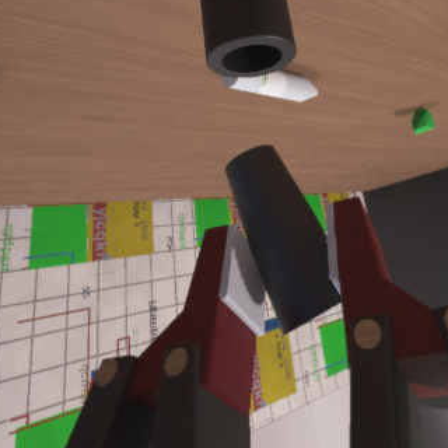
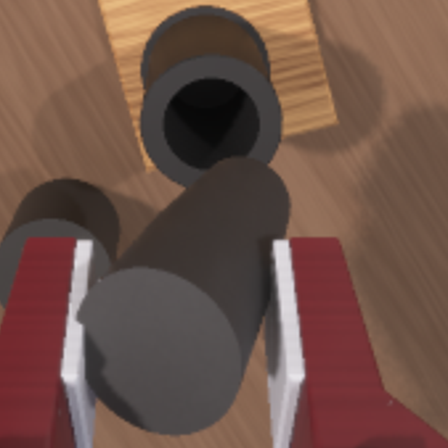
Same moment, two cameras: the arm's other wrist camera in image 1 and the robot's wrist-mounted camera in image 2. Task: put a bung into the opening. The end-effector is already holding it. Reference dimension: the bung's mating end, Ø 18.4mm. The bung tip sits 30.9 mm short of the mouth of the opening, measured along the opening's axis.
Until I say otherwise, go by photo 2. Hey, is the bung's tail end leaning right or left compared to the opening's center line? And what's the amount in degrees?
left, 18°
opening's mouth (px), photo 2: (211, 124)
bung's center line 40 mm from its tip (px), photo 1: (318, 306)
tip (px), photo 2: (244, 201)
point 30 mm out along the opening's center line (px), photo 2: (218, 184)
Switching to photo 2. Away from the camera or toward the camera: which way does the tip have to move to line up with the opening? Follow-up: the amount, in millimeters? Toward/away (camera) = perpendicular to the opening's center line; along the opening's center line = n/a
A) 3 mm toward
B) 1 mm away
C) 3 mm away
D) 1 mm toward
A
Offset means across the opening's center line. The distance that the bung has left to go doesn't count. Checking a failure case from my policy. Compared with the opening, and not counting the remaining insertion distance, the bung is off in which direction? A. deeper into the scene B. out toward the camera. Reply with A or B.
A
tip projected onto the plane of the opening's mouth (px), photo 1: (236, 60)
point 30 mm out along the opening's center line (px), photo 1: (266, 154)
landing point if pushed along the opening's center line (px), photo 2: (232, 136)
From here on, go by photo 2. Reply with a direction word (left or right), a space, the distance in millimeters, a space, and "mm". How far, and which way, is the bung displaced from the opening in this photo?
right 4 mm
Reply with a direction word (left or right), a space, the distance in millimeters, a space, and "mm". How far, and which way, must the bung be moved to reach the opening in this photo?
left 4 mm
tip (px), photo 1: (249, 159)
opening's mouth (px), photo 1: (252, 59)
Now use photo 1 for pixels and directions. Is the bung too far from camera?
No
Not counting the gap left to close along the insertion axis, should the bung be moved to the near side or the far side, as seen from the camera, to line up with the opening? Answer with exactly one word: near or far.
far
